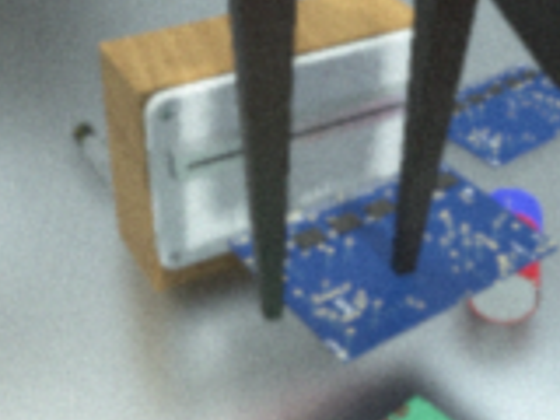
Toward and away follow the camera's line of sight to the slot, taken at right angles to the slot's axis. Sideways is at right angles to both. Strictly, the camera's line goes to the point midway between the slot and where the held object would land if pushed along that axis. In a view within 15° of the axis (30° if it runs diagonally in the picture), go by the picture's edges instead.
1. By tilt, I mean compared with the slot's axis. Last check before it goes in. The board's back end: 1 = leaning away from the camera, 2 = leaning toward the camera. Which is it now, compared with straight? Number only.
1
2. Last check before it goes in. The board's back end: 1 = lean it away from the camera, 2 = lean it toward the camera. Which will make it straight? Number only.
2
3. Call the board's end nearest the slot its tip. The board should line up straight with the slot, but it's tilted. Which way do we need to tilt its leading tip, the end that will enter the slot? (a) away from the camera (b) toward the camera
a
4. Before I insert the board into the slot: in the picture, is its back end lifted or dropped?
Lifted
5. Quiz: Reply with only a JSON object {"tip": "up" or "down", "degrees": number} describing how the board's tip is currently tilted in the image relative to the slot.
{"tip": "down", "degrees": 3}
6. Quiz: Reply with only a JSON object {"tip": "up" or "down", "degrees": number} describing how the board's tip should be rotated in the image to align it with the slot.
{"tip": "up", "degrees": 3}
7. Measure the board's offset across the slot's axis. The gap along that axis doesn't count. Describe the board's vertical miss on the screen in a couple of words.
Too far down
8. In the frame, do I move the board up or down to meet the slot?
up
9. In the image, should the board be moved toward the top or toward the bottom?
Top
